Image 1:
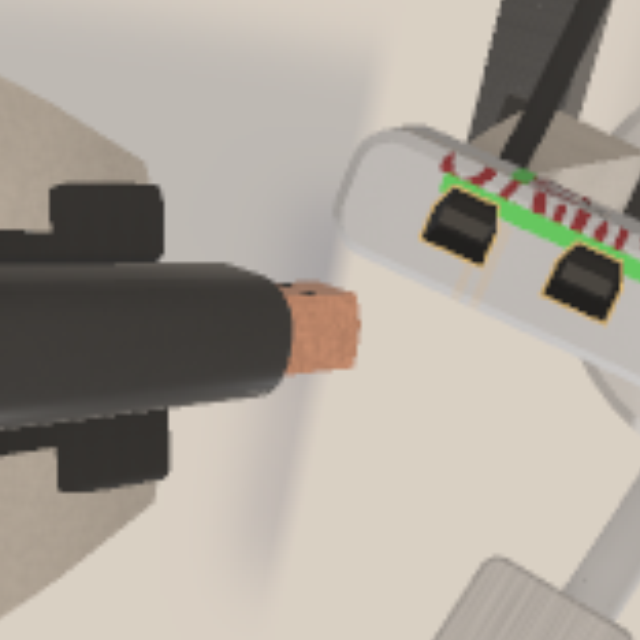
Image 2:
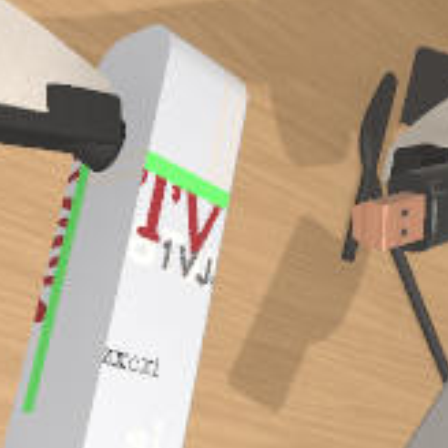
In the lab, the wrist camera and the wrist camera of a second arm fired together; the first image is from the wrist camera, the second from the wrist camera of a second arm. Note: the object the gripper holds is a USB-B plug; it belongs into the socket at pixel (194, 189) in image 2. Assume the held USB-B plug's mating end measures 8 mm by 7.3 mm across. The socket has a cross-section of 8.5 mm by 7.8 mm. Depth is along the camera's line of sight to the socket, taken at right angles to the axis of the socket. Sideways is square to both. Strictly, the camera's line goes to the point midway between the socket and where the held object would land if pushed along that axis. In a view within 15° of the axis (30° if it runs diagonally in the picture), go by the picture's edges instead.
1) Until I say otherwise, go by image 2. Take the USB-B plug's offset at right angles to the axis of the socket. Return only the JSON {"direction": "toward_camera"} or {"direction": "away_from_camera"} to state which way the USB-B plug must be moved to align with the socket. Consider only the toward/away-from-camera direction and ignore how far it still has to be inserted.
{"direction": "away_from_camera"}
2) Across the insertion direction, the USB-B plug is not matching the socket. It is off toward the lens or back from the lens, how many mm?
Toward the lens, 5.6 mm.
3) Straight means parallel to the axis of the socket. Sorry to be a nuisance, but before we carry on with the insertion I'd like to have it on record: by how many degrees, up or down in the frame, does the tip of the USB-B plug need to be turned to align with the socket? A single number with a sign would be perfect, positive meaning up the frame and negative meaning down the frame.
+29°
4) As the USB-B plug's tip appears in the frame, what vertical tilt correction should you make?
Tip tilted up
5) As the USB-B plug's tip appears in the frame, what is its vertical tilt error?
Tip tilted down
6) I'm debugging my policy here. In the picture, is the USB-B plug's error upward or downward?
Upward
